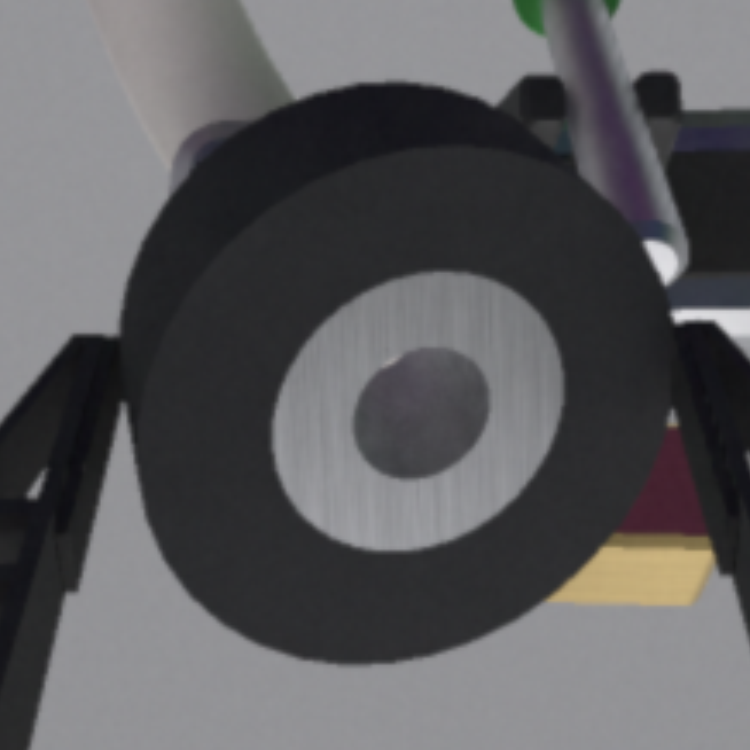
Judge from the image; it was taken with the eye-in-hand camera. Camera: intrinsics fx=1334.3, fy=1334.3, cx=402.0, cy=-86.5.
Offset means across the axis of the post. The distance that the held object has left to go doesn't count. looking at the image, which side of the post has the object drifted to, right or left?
left
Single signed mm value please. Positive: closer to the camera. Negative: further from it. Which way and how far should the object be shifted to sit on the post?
-7.6
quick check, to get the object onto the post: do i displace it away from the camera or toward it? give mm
away from the camera, 7.6 mm
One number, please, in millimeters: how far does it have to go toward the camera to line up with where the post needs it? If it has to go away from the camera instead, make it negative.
-7.6 mm
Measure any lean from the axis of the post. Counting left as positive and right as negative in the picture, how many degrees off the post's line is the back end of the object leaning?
-17°
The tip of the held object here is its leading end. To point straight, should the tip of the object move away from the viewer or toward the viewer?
toward
